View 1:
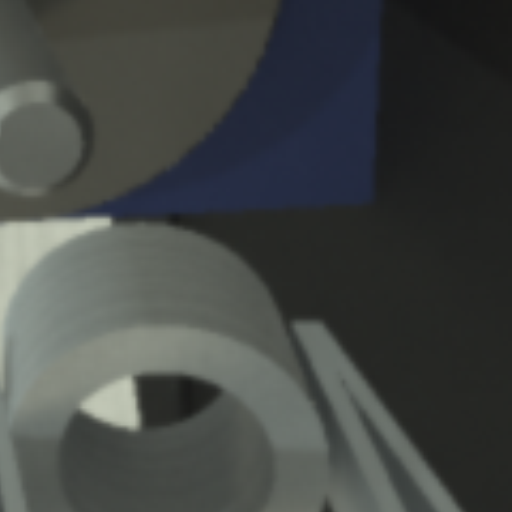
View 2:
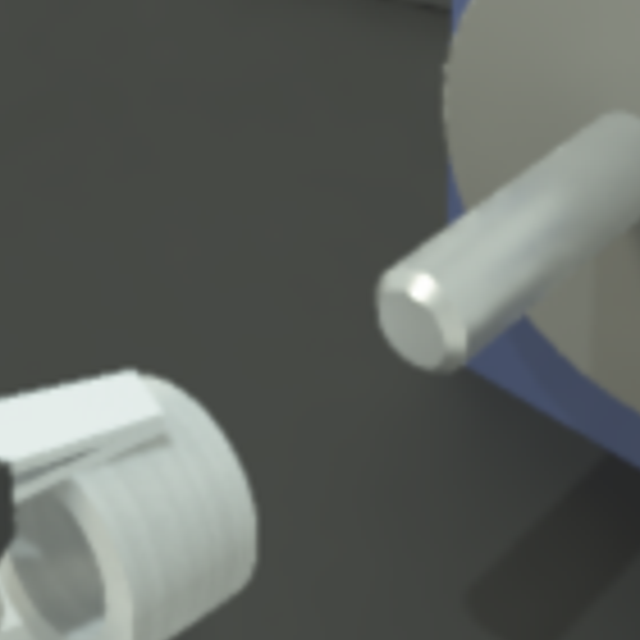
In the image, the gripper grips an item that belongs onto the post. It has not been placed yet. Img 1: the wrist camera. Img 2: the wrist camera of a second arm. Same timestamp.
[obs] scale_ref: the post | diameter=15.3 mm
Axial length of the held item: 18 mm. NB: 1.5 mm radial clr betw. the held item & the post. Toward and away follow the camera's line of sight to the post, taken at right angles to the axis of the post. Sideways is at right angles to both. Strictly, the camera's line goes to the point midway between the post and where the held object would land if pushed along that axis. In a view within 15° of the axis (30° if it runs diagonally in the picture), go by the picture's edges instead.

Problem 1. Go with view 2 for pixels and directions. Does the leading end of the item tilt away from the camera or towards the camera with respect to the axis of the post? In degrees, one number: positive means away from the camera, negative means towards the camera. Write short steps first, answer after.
If it were straight, the item would be seen about 64° from end-on
It's seen about 58° from end-on
Its back end leans 64 - 58 = 6° towards the camera, so its leading end points away from the camera
Answer: 6
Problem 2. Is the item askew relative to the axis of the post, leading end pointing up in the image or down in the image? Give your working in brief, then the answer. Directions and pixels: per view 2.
Leading end at (177, 486)
10 mm back along its center line: (111, 526)
If it were straight, that would be at (112, 536)
The difference has a component of 8.3 px up in the image
At about 9.06 px/mm, that's 8.3 / 9.06 = 0.9 mm
Its back end leans asin(0.9 / 10) = 5° that way, so its leading end points down in the image
Answer: down
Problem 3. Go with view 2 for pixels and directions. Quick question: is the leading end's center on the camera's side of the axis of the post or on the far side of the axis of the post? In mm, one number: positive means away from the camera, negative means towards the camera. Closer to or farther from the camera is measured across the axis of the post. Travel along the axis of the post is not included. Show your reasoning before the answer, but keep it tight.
View 2: leading end at (177, 486), post at (411, 328)
View 1: leading end at (140, 347), post at (36, 145)
Let g be the gap along the axis, d the offset away from view 2's camera, and s the offset downward in view 2
s ≈ -2.1 mm
In view 2 it looks 33.0 mm out along the axis: 0.81 g + 0.58 d = 33.0
In view 1 it looks 1.1 mm across the axis (right is positive): 0.52 d + 0.86 s = 1.1
Solving: g = 36.7 mm, d = 5.6 mm
Answer: 5.6
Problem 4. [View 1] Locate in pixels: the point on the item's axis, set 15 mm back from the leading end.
(160, 443)
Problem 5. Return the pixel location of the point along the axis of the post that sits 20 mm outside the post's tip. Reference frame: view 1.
(71, 222)
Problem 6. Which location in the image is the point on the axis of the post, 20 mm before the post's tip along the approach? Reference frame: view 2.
(305, 410)
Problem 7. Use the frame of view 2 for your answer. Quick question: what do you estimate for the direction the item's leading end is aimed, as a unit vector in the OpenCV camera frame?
[0.68, -0.21, 0.70]
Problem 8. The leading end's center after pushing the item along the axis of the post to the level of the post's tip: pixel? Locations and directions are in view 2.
(382, 330)
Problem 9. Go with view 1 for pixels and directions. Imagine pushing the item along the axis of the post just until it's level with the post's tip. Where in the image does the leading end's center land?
(62, 182)
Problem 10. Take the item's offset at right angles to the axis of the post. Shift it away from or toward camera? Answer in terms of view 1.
Toward
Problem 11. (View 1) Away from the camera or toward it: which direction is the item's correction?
Toward the camera.
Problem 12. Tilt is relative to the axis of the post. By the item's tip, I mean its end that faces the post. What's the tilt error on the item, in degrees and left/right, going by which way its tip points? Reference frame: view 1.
8° right
